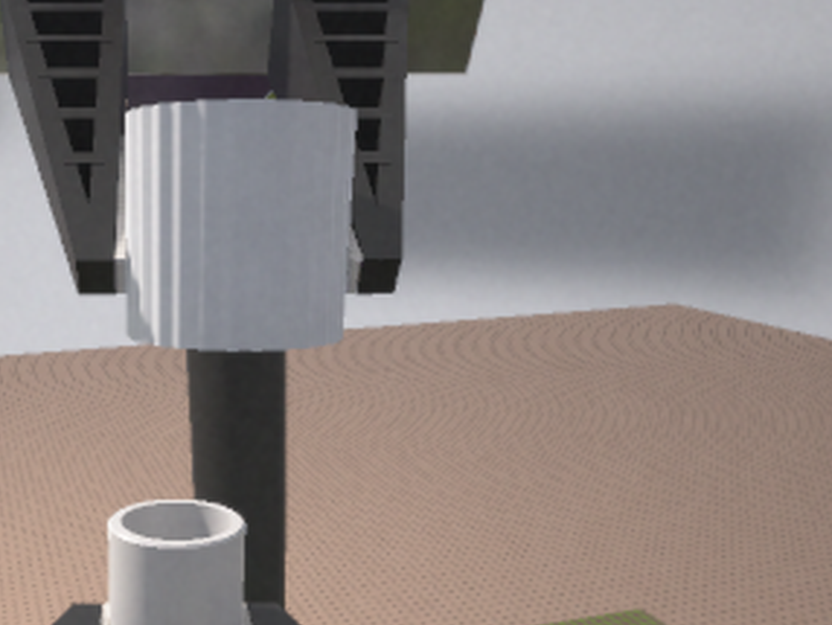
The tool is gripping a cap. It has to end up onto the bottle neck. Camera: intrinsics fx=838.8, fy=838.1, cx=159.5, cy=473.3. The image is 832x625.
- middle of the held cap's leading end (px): x=233, y=335
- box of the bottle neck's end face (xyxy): [108, 498, 245, 545]
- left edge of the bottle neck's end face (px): x=108, y=519
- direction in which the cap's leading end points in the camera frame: [0.00, 0.96, 0.29]
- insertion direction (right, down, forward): [0.00, 0.96, 0.29]
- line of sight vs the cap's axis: 83 deg
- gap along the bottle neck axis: 24.5 mm
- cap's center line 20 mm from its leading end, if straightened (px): x=238, y=160

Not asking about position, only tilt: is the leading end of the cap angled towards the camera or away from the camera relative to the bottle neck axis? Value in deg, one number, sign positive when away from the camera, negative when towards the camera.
0

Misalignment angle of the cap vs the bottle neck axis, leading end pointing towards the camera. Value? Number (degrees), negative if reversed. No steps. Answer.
0
